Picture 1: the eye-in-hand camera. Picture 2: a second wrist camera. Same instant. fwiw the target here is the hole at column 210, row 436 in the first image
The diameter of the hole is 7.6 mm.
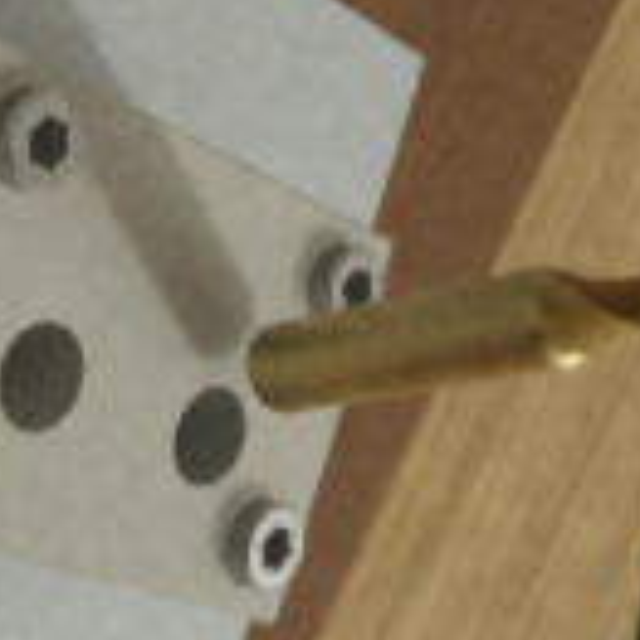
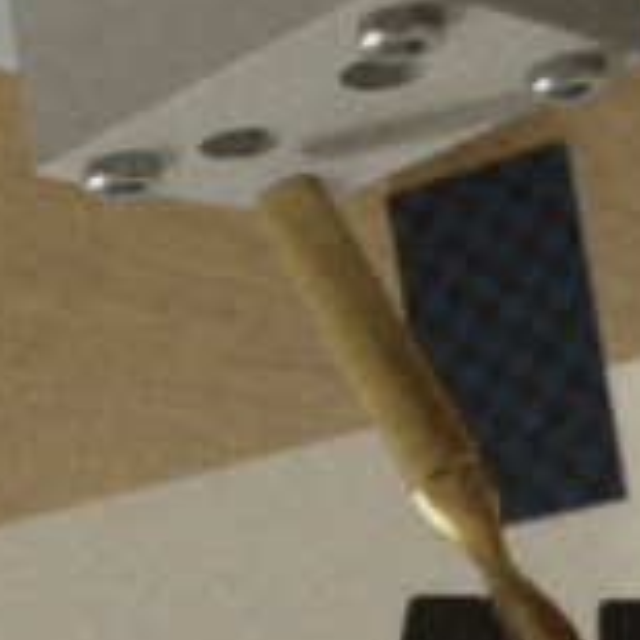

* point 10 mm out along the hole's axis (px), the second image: x=258, y=253
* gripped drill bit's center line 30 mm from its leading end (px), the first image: x=565, y=314

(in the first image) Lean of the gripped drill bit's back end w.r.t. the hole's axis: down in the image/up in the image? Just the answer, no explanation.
up

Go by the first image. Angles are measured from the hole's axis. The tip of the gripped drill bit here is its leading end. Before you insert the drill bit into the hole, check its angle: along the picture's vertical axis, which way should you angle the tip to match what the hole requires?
Up
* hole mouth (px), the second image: x=241, y=144
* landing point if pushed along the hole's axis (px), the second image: x=280, y=159
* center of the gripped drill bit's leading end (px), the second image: x=285, y=189
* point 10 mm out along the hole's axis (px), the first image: x=316, y=460
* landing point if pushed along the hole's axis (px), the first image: x=249, y=362
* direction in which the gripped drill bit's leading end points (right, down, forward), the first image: [-0.76, 0.17, 0.63]

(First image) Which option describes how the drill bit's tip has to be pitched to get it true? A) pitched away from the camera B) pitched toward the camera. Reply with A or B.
B

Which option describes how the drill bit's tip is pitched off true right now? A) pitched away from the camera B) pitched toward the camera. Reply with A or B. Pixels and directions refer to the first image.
A
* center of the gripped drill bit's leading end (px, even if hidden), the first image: x=279, y=368

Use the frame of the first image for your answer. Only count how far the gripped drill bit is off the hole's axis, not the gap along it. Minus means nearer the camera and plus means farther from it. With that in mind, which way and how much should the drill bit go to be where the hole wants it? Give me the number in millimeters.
-2.2 mm

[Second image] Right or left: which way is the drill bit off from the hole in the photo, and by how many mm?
Right, 3.2 mm

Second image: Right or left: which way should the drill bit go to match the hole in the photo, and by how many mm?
Left, 3.2 mm
